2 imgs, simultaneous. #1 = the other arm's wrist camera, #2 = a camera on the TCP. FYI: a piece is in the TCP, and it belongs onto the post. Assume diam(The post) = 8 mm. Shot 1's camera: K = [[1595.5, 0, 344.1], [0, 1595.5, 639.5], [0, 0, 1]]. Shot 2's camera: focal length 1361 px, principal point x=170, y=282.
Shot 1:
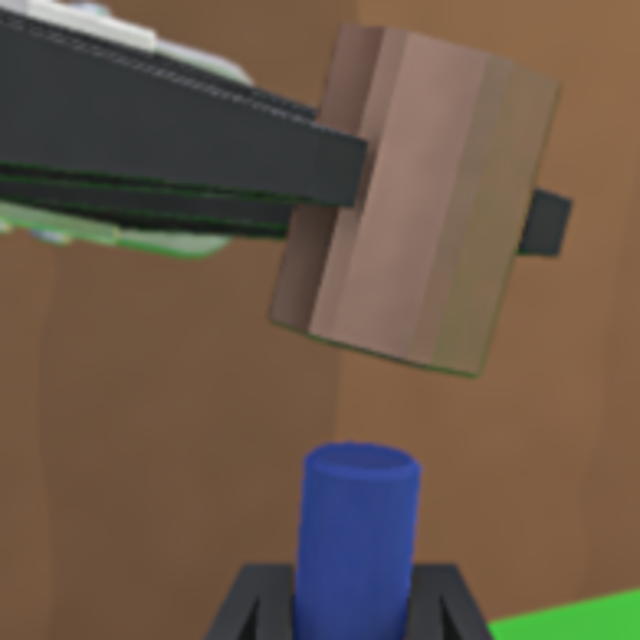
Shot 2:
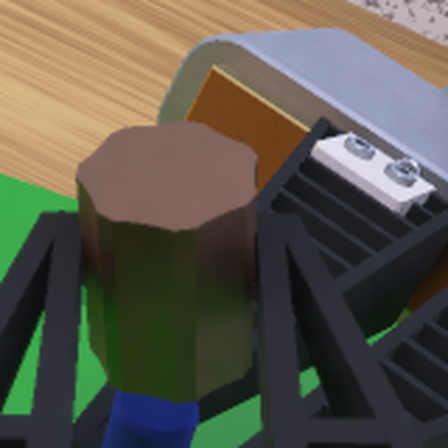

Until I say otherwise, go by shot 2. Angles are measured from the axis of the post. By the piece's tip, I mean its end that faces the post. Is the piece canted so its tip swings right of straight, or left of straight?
Right

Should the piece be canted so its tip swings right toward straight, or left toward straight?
Left

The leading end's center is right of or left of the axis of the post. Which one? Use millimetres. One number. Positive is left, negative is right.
0.1
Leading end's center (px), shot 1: x=374, y=349
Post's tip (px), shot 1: x=363, y=455
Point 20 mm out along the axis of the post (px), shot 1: x=389, y=150
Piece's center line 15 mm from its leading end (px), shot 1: x=434, y=120
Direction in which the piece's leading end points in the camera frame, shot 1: [-0.25, 0.94, 0.24]
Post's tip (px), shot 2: x=158, y=403
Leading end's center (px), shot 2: x=173, y=346
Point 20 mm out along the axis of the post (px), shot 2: x=204, y=238
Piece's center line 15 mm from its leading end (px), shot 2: x=170, y=212
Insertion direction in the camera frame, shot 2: [-0.20, 0.74, 0.65]
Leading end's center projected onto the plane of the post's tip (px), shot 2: x=157, y=402
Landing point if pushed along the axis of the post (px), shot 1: x=365, y=455
